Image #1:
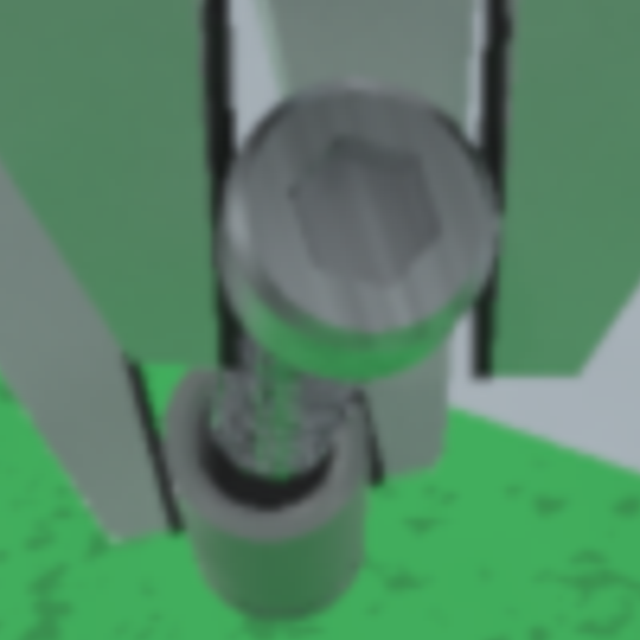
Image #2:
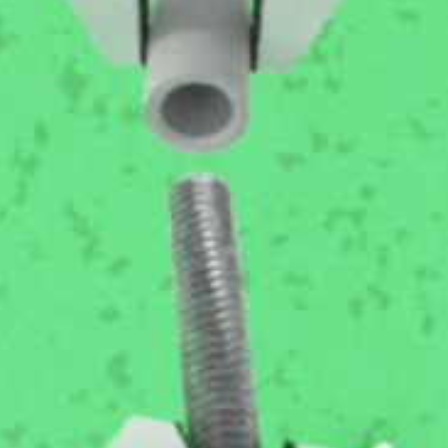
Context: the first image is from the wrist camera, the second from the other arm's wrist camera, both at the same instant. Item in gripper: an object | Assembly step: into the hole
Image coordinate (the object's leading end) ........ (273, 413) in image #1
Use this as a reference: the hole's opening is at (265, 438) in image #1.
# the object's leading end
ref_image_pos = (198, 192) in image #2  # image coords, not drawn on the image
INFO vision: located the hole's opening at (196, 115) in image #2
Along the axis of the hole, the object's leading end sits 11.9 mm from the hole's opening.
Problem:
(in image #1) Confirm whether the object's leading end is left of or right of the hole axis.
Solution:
Right
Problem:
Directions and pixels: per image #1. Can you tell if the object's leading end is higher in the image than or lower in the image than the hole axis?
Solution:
Lower
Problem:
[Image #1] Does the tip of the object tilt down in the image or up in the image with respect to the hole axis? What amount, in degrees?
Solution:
Up, 1°
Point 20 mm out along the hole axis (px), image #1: (255, 365)
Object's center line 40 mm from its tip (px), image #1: (346, 253)
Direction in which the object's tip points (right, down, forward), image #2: [-0.10, -0.85, 0.52]
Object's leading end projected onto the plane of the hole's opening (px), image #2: (201, 122)
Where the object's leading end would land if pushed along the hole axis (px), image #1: (278, 453)
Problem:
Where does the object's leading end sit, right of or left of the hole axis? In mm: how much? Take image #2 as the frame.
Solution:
Right, 0.5 mm
